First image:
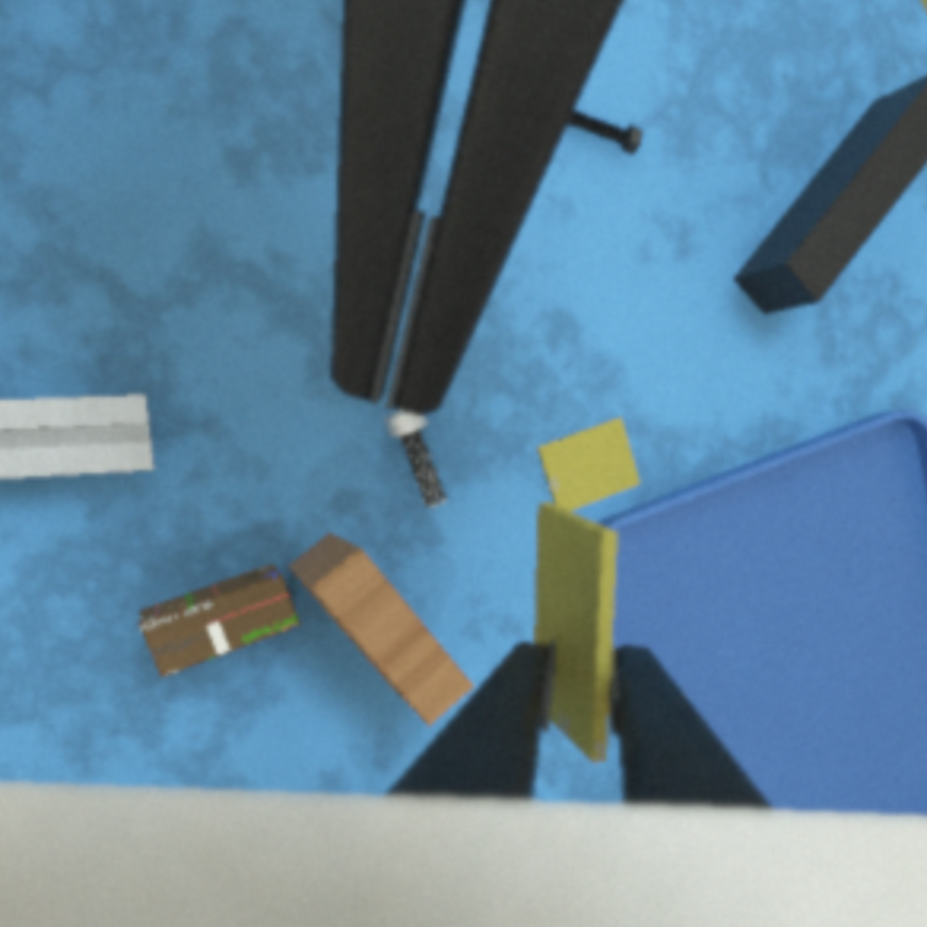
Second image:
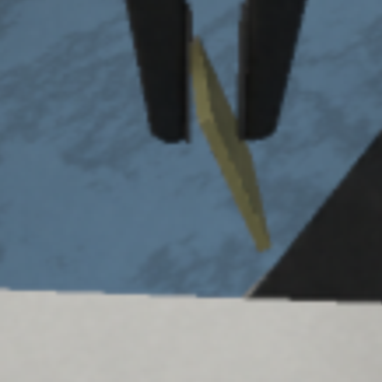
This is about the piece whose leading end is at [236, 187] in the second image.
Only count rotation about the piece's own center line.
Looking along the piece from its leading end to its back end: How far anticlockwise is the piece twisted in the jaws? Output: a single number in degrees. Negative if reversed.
+23
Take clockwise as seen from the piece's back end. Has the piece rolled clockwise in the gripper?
yes
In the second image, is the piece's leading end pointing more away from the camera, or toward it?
toward
